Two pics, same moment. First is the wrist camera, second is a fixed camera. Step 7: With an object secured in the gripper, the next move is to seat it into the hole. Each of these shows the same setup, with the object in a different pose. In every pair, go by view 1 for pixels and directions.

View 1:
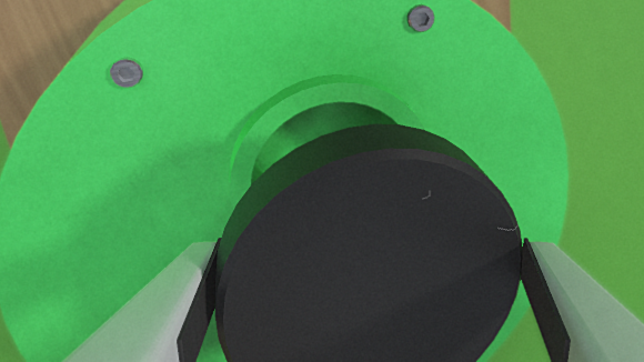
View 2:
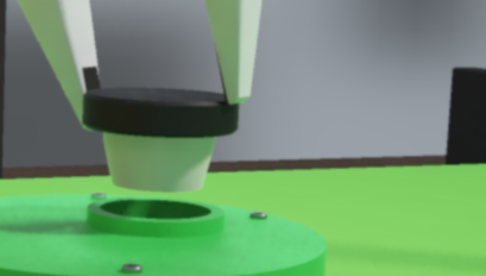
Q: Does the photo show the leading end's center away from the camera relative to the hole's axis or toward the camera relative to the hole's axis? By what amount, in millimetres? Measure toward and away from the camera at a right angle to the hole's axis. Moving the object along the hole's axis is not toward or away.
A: 0 mm
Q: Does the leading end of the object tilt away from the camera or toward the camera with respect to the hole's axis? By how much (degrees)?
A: 0°
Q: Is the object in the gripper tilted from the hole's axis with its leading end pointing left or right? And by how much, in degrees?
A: 0°
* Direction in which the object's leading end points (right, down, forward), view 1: [-0.25, -0.27, 0.93]
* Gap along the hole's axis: 7 mm

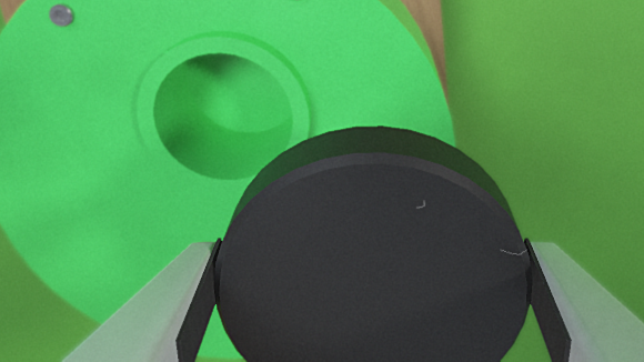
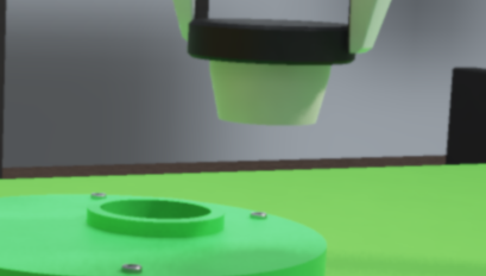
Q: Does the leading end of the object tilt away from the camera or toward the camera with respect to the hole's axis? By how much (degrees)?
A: 0°
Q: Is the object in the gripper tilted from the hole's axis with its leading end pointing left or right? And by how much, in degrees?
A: 0°
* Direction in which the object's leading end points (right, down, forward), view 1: [0.00, -0.30, 0.95]
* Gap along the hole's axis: 29 mm

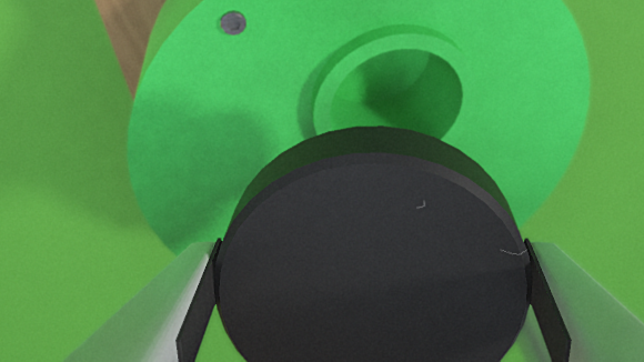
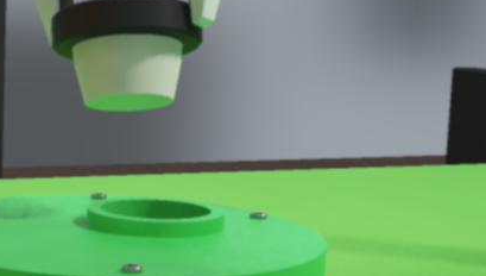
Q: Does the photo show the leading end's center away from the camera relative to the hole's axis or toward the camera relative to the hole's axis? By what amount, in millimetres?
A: Toward, 7 mm
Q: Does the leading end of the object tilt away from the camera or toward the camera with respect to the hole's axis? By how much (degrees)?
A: Away, 15°
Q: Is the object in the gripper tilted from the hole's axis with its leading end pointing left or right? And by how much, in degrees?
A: Right, 8°
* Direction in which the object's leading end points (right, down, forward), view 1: [0.00, -0.30, 0.95]
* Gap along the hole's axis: 29 mm
